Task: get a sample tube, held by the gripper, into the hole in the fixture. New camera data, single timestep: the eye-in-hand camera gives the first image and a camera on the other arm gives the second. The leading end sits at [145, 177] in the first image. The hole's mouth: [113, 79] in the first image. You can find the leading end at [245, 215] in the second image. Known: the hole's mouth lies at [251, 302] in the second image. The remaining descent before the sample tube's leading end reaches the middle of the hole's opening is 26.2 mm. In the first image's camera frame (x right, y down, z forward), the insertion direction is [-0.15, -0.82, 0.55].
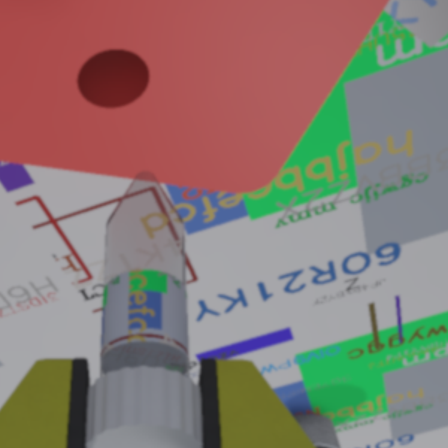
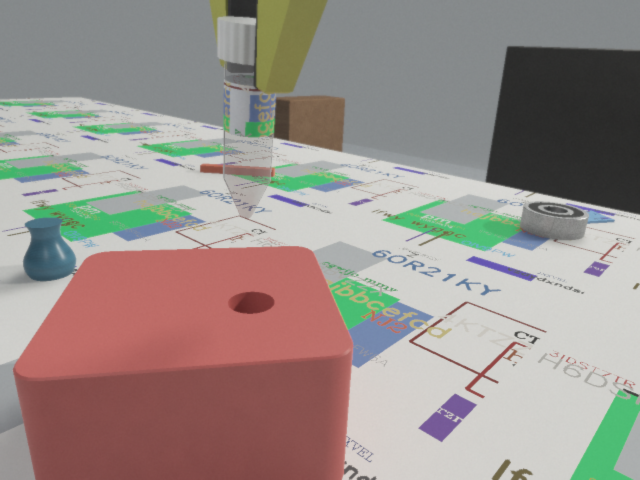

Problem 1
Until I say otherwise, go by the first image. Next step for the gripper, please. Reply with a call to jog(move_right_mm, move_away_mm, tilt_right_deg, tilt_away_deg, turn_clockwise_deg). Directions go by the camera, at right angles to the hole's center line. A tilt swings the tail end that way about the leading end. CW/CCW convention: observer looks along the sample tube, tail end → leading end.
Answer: jog(-2.2, 0.3, 8, 2, 0)
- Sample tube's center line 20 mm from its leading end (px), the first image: [145, 271]
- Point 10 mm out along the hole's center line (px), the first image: [120, 116]
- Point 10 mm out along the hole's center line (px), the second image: [251, 271]
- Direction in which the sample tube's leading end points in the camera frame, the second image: [-0.11, 0.88, 0.47]
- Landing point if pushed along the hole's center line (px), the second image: [246, 299]
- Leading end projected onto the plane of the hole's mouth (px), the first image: [124, 76]
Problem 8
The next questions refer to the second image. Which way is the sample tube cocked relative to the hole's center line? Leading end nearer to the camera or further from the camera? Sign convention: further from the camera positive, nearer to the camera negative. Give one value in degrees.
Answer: 8.3
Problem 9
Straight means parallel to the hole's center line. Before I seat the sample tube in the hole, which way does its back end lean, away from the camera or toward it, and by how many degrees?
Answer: Toward the camera, by 8.3 degrees.
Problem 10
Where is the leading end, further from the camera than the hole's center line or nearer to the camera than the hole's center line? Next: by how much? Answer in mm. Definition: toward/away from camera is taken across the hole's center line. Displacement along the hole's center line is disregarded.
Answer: 1.8 mm further
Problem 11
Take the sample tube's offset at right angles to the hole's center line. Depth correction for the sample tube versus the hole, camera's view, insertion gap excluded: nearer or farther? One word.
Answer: nearer
